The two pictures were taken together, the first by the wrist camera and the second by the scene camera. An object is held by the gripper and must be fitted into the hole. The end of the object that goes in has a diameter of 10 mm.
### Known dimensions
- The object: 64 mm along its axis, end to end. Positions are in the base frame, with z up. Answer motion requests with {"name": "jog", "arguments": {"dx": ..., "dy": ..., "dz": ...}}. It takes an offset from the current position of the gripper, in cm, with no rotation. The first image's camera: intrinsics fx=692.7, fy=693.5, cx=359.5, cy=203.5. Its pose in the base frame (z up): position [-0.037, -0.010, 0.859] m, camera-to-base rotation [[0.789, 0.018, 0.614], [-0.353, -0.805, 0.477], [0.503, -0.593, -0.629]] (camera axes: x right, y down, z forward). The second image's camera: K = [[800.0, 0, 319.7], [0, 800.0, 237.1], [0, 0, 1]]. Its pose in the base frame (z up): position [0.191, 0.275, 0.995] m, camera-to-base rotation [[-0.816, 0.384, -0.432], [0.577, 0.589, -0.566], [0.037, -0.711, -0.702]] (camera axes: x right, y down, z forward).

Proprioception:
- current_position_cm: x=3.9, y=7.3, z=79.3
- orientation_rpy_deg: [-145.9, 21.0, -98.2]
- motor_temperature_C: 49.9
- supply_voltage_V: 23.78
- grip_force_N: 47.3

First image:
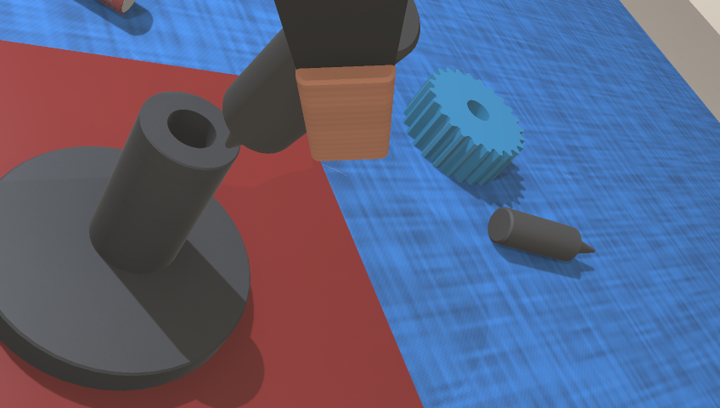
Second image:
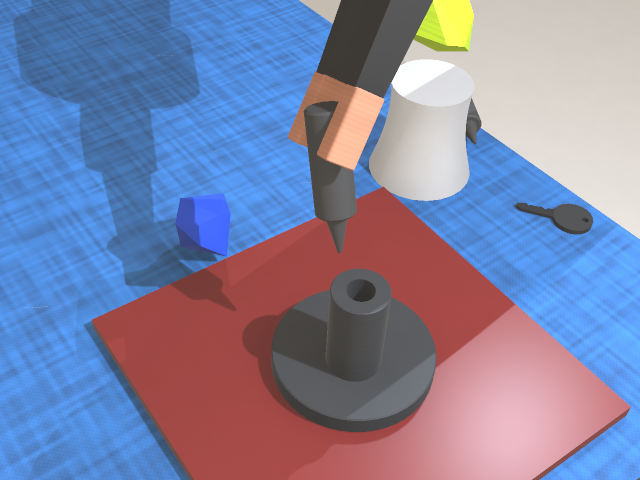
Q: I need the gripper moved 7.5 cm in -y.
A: {"name": "jog", "arguments": {"dx": 0.0, "dy": -7.5, "dz": 0.0}}
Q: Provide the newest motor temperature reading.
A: 49.9 C
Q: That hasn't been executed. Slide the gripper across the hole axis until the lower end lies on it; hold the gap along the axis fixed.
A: {"name": "jog", "arguments": {"dx": -0.1, "dy": 1.5, "dz": 0.0}}
